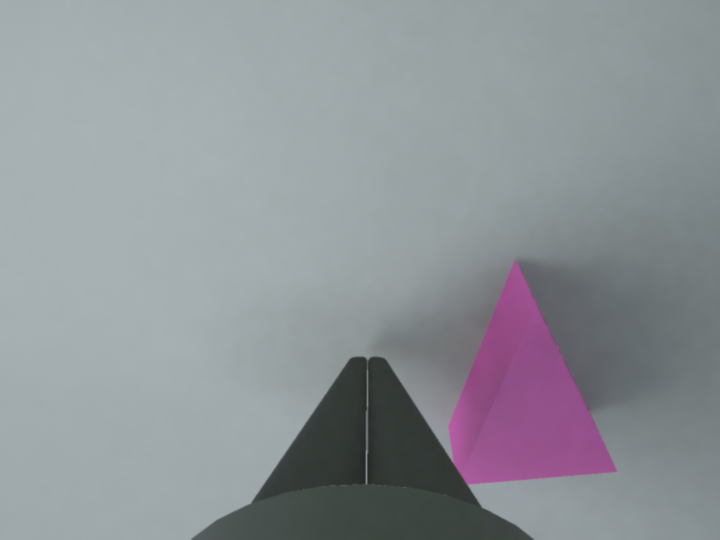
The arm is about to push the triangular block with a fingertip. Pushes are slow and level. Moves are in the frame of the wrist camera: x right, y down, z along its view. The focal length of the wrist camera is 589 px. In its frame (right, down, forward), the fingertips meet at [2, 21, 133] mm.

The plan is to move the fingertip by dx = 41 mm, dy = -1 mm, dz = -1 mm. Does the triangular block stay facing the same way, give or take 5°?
No.

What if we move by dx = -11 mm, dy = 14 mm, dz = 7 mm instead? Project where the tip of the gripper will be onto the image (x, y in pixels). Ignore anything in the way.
[322, 415]
